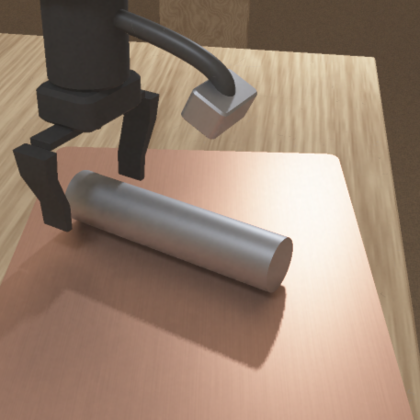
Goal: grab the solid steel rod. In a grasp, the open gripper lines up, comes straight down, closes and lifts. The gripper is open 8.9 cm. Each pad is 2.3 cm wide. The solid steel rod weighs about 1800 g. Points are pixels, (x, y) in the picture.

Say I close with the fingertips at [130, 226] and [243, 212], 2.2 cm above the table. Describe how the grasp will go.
A finger hits the solid steel rod on the way in.
